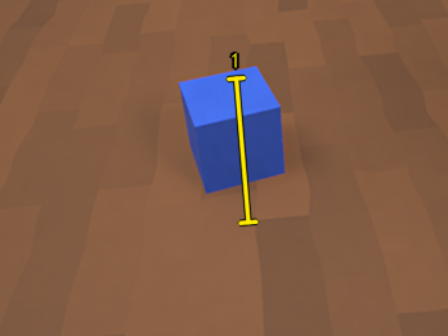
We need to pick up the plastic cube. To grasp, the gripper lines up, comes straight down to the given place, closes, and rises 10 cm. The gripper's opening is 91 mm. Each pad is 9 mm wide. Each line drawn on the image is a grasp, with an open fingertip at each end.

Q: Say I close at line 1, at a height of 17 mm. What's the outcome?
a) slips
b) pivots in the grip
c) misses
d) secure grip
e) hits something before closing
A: d
